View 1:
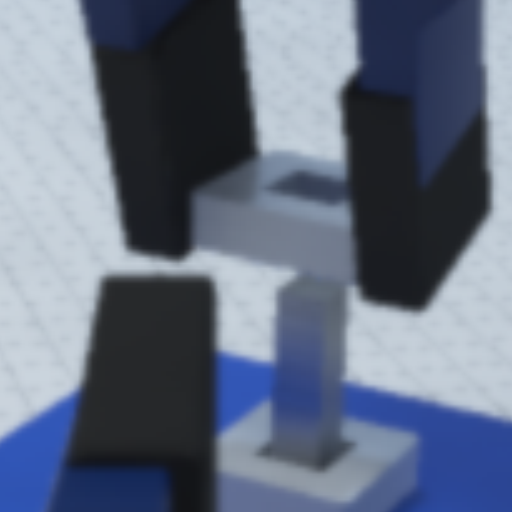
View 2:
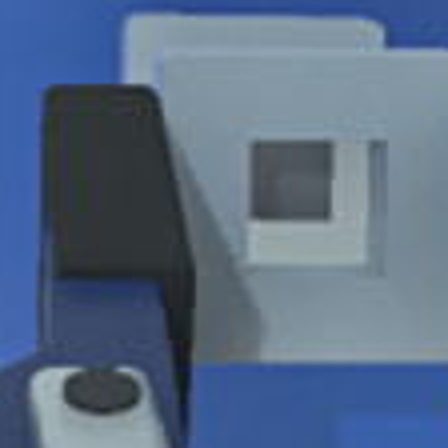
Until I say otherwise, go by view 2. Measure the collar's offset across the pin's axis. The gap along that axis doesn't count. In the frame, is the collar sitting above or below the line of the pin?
Below
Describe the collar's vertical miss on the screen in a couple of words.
Too far down
